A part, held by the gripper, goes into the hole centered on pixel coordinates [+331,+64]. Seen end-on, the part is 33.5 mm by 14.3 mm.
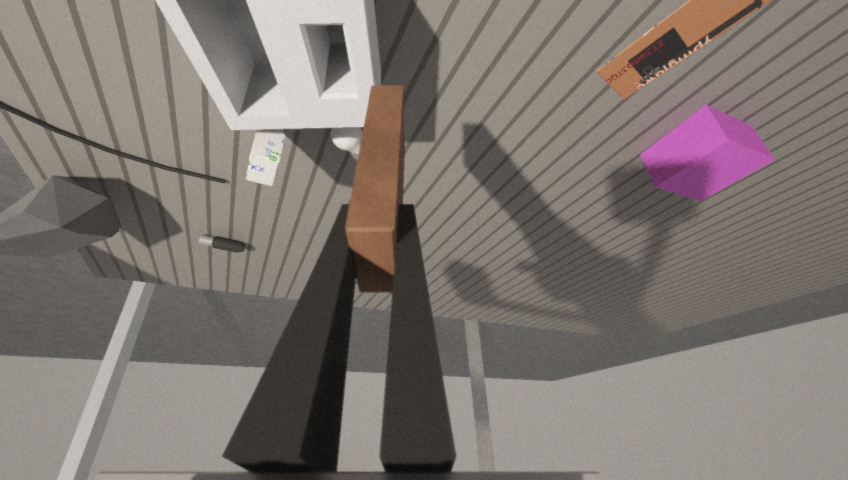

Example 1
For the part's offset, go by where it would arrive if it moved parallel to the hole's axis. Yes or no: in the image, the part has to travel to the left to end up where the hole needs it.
Yes
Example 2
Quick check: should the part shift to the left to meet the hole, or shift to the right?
It should shift to the left.
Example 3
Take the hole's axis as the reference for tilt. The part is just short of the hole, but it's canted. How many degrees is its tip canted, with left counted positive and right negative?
-4°
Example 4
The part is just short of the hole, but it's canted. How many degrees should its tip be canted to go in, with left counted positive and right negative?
+4°
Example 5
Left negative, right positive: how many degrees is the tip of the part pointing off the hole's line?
4°
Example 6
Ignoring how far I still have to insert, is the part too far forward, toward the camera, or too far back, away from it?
It's too far back.
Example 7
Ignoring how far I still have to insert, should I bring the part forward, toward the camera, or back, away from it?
I should bring it forward.
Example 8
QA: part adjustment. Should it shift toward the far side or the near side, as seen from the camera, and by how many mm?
Near side, 6.9 mm
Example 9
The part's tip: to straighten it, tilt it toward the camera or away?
Toward, by 11°.
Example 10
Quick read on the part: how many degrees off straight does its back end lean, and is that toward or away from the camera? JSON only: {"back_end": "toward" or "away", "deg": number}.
{"back_end": "toward", "deg": 11}
